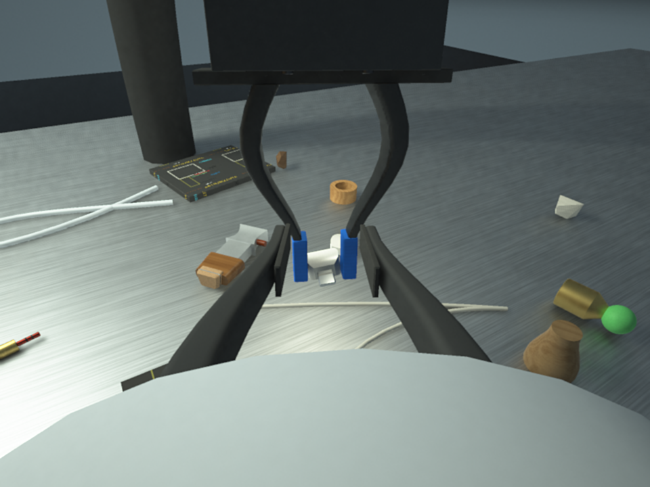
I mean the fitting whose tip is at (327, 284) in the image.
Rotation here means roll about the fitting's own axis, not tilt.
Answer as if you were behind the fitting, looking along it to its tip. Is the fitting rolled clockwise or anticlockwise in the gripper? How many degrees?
10 deg clockwise
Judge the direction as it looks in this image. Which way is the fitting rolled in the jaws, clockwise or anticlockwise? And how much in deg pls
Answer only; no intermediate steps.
10 deg anticlockwise
